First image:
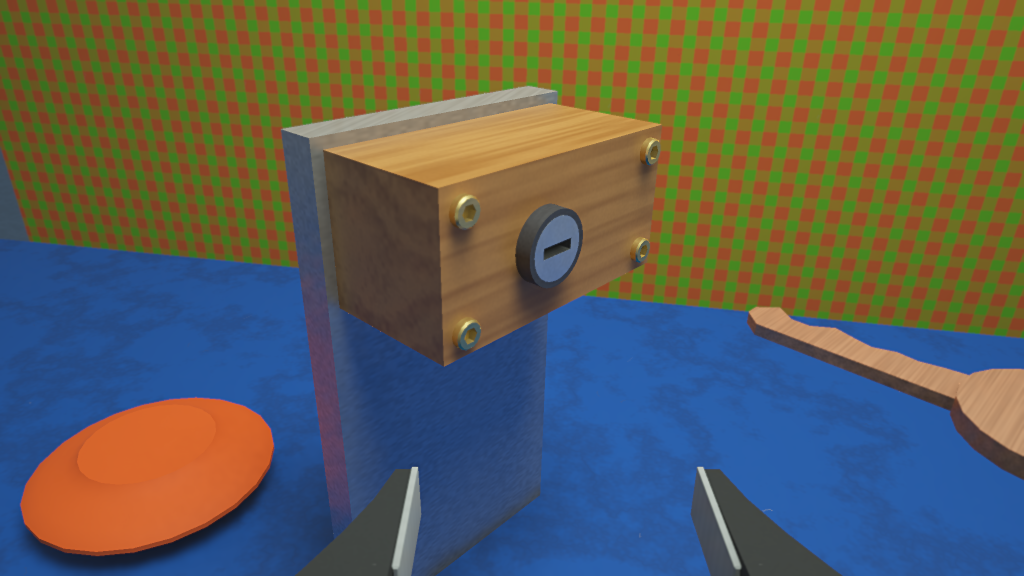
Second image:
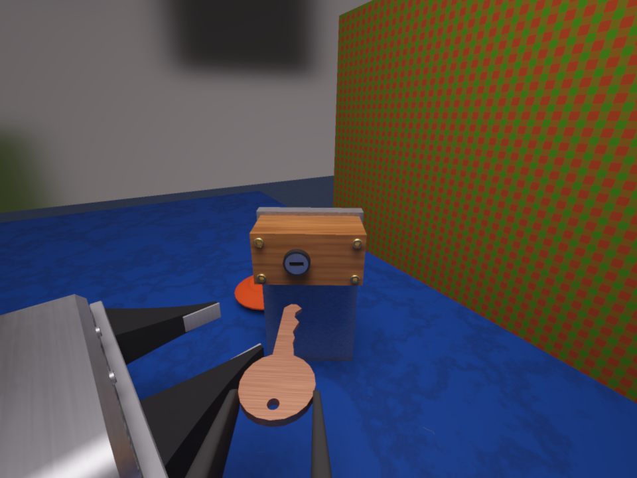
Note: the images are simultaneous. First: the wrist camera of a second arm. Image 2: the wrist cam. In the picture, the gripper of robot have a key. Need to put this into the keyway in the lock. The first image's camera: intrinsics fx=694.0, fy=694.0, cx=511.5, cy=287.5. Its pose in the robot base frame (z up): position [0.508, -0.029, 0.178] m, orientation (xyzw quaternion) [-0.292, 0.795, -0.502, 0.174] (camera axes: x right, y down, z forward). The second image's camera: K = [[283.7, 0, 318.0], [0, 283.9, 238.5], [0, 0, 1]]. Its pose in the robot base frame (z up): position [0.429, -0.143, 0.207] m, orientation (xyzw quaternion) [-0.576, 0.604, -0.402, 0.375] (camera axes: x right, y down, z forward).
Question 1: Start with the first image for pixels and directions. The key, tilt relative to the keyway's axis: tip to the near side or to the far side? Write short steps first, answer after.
If it were straight, the key would be seen about 71° from end-on
It's seen about 69° from end-on
Its tail end leans 71 - 69 = 2° to the near side, so its tip points to the far side
=> far side
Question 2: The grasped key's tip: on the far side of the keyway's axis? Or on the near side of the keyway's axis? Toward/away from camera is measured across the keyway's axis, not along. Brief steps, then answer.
The first image: tip at (751, 314), keyway at (557, 248)
The second image: tip at (293, 306), keyway at (296, 264)
Let g be the gap along the axis, d the offset away from the first image's camera, and s the offset downward in the first image
s ≈ -0.5 mm
In the first image it looks 35.5 mm out along the axis: 0.82 g + 0.58 d = 35.5
In the second image it looks 1.9 mm across the axis (right is positive): 0.95 d - 0.32 s = 1.9
Solving: g = 42.0 mm, d = 1.8 mm
=> far side
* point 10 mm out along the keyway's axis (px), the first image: (595, 262)
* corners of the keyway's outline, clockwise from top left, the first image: (543, 248), (571, 237), (570, 248), (543, 260)
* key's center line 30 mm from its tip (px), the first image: (940, 385)
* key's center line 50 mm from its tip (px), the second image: (275, 399)
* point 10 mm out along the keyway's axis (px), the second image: (295, 272)
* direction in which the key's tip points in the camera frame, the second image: [0.04, -0.39, 0.92]
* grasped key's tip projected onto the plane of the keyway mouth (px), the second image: (299, 264)
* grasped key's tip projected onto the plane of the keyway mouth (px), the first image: (562, 248)
